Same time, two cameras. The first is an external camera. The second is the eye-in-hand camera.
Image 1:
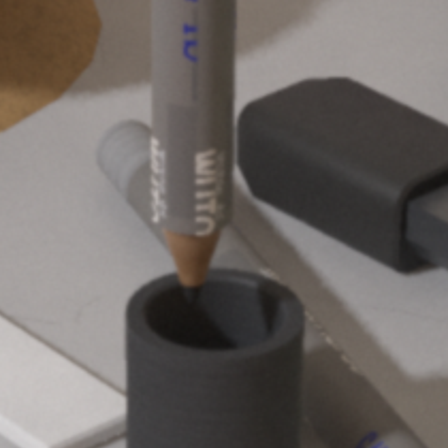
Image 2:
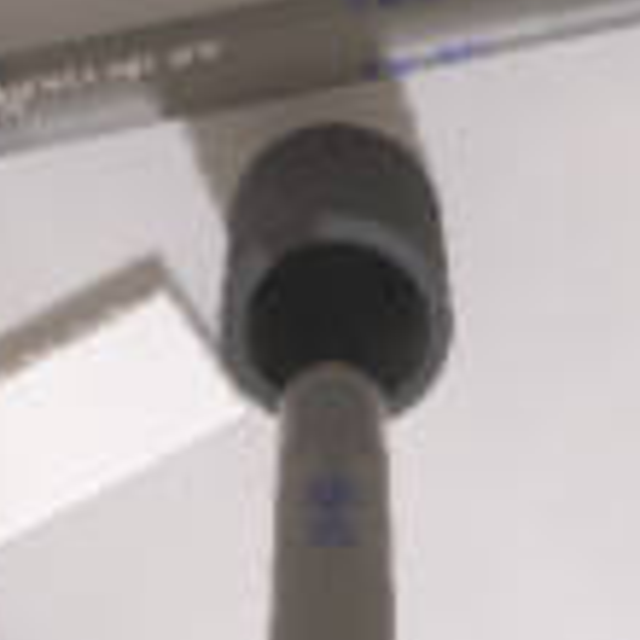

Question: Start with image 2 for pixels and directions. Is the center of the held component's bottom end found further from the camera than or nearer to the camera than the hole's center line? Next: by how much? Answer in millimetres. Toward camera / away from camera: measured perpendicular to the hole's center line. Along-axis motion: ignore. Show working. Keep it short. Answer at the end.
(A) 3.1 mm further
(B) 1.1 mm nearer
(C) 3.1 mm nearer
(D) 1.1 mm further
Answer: Image 2: leading end at [332, 361], hole at [336, 327]
Image 1: leading end at [192, 301], hole at [215, 312]
Let g be the gap along the axis, d the offset away from image 2's camera, and s the offset to the right in image 2
s ≈ -0.4 mm
In image 2 it looks 3.5 mm out along the axis: 0.39 g + 0.92 d = 3.5
In image 1 it looks 1.4 mm out along the axis: 0.86 g - 0.1 d - 0.5 s = 1.4
Solving: g = 1.8 mm, d = 3.1 mm
=> A

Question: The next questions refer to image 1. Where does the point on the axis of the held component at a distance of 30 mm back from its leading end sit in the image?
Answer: [193, 93]

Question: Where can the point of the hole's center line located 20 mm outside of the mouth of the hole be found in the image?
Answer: [217, 176]

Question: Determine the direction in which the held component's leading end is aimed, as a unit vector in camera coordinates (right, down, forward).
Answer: [-0.04, 0.83, 0.56]

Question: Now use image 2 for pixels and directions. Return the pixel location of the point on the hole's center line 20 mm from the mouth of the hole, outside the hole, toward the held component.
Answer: [336, 410]

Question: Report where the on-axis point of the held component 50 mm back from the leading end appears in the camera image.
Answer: [332, 603]

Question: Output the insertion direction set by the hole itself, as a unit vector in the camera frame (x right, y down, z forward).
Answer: [0.00, -0.45, 0.89]

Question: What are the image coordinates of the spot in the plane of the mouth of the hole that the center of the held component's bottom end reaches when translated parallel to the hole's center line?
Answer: [332, 354]

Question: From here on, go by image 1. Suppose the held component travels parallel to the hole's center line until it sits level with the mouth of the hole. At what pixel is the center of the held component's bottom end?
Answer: [192, 313]
